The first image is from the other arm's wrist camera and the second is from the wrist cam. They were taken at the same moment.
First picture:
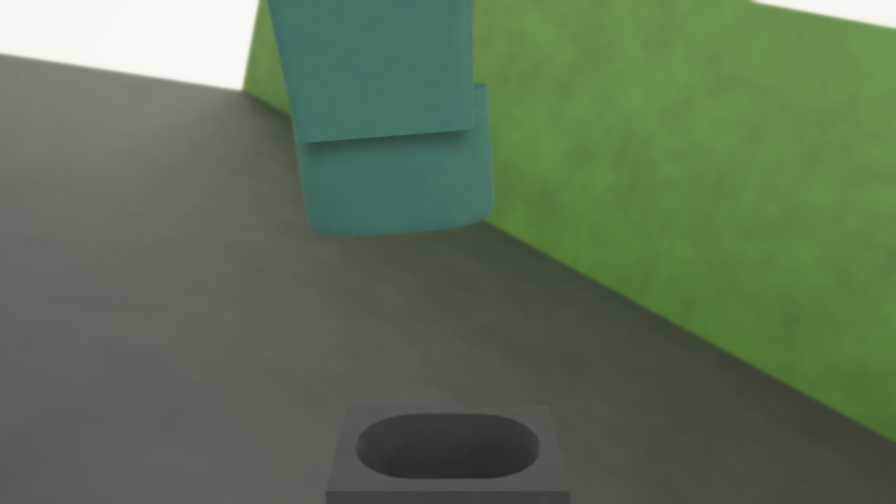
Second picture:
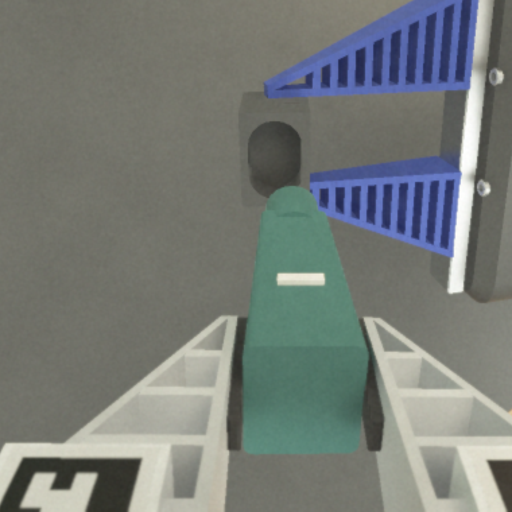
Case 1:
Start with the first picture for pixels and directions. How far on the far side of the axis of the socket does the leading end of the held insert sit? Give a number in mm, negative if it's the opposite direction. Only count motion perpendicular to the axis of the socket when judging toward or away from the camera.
-3.5

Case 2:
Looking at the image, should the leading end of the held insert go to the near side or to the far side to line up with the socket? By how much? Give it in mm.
far side, 3.5 mm

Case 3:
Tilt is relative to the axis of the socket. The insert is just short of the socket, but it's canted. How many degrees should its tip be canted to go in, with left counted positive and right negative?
+5°

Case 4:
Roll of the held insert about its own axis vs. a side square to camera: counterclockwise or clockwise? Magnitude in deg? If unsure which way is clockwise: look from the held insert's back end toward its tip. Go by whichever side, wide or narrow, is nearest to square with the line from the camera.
clockwise, 7°

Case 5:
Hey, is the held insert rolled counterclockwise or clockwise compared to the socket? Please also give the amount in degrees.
clockwise, 2°
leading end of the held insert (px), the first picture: (401, 217)
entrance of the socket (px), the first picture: (447, 443)
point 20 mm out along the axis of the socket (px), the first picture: (447, 281)
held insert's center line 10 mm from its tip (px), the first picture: (390, 118)
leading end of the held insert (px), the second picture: (291, 222)
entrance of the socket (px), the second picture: (275, 160)
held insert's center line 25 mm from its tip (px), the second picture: (295, 288)
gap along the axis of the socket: 28.1 mm
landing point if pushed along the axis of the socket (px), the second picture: (289, 177)
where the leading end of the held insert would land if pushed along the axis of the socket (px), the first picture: (406, 461)
